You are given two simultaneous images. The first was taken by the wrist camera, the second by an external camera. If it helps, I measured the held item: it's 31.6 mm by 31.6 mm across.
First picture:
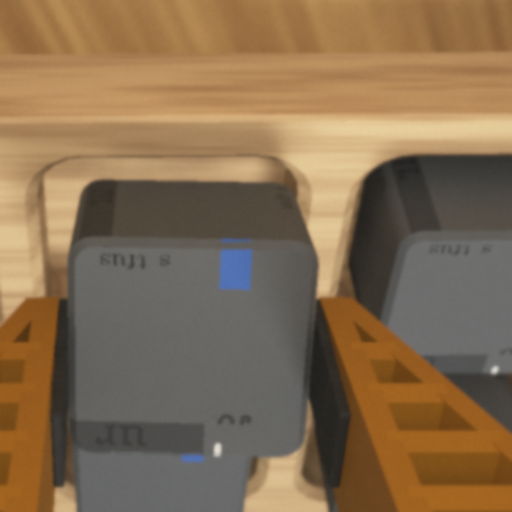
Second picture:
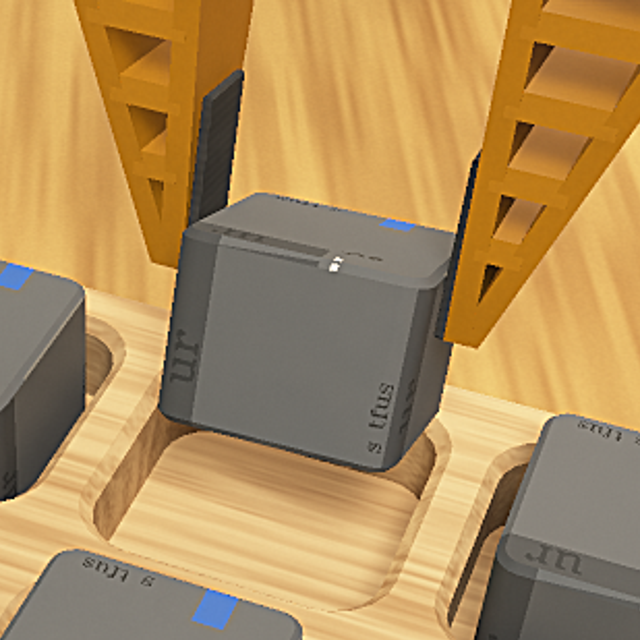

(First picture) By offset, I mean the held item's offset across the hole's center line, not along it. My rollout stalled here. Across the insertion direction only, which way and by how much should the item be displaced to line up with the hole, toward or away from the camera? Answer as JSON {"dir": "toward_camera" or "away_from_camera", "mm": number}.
{"dir": "away_from_camera", "mm": 4}
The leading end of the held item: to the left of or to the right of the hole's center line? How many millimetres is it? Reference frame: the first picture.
right, 3 mm
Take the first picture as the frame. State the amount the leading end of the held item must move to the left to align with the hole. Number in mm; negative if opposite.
3
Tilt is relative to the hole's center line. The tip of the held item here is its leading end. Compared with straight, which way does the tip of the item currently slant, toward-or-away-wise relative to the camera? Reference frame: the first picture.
Away from the camera
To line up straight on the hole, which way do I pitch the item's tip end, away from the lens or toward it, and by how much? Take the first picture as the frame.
Toward the lens, 22.1°
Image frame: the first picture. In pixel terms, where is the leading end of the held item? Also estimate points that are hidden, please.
(184, 277)
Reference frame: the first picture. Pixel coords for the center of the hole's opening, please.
(166, 260)
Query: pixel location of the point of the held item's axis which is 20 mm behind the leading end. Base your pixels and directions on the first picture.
(188, 339)
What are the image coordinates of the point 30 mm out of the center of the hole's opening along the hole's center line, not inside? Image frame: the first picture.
(173, 414)
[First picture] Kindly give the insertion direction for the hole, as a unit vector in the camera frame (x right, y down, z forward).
[0.00, -0.68, 0.73]
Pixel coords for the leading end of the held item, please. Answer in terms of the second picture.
(301, 415)
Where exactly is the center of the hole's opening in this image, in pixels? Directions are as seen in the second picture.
(269, 472)
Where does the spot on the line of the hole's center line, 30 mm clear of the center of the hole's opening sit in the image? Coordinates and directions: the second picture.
(288, 288)
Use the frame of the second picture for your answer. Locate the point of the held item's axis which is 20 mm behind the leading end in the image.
(329, 266)
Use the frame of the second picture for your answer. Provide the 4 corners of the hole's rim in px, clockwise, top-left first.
(185, 350), (450, 423), (366, 614), (74, 525)
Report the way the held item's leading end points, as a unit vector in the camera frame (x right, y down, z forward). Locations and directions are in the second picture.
[-0.13, 0.89, 0.44]
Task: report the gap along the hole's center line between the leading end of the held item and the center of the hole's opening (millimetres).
8 mm
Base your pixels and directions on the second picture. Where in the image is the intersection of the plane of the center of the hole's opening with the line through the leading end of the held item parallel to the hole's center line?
(296, 458)
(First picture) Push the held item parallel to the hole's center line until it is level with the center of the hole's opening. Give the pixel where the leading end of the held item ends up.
(182, 242)
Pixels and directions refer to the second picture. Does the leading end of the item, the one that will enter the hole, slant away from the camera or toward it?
toward
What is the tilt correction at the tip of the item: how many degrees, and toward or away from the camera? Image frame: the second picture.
21.8° away from the camera
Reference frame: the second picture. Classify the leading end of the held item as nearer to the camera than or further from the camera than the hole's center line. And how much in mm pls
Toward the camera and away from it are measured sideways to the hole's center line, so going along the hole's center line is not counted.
further, 3 mm
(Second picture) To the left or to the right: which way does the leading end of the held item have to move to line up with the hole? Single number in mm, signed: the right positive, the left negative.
-3
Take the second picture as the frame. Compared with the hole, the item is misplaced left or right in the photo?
Right
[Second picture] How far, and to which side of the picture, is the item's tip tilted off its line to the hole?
3.7° to the left
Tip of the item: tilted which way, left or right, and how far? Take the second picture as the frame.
3.7° to the left
